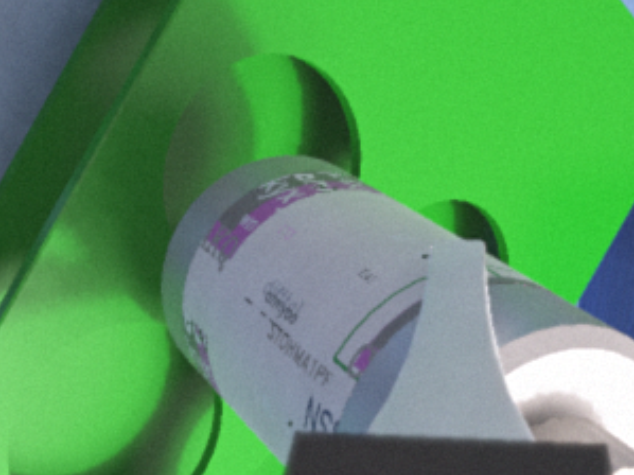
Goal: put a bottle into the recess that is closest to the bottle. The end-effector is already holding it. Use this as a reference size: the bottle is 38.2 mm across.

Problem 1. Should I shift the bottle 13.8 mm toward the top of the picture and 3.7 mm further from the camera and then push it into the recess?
No. Swing the bottle's tail end 6 degrees toward the top of the picture and 9 degrees further from the camera, pivoting on its leading end. Then make that move, and guide it straight in.
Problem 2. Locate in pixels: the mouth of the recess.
(267, 176)
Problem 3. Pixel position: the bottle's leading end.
(274, 273)
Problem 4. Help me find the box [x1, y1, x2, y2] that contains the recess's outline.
[163, 53, 361, 289]
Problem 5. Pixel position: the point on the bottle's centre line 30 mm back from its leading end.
(362, 344)
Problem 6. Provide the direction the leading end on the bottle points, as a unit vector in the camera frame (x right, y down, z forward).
[-0.48, -0.43, 0.76]
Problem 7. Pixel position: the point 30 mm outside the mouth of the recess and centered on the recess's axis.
(380, 221)
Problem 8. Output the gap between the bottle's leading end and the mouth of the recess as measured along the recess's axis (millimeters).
16.3 mm
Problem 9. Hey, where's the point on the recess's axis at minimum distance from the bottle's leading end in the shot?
(326, 199)
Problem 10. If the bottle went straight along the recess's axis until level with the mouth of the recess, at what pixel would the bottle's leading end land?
(218, 245)
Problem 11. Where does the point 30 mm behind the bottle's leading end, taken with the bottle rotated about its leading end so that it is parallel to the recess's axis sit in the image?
(396, 333)
